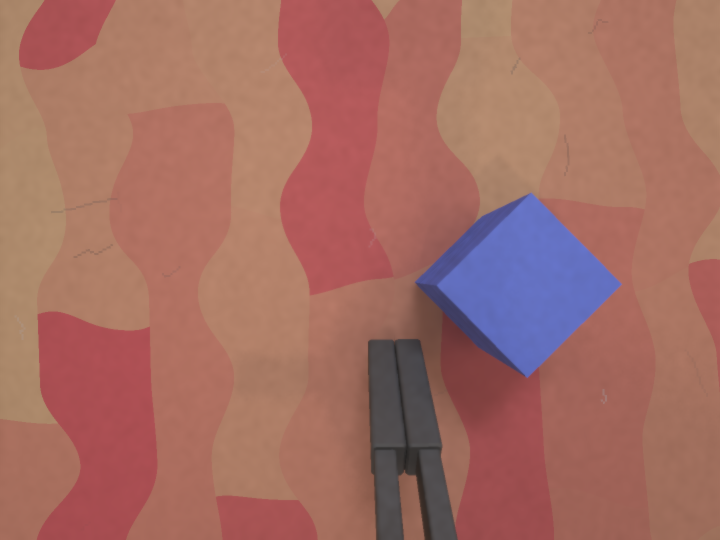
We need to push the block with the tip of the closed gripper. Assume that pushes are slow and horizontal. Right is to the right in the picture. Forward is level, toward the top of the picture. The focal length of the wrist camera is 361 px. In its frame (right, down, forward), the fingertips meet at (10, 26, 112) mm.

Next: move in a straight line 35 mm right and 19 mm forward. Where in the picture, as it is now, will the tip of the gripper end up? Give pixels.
(507, 293)

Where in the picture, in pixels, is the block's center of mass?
(500, 283)

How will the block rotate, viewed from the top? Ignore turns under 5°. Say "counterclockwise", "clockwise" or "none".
counterclockwise

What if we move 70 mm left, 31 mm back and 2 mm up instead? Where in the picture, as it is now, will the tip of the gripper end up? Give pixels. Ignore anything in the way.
(164, 457)

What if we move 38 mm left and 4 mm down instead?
(273, 350)
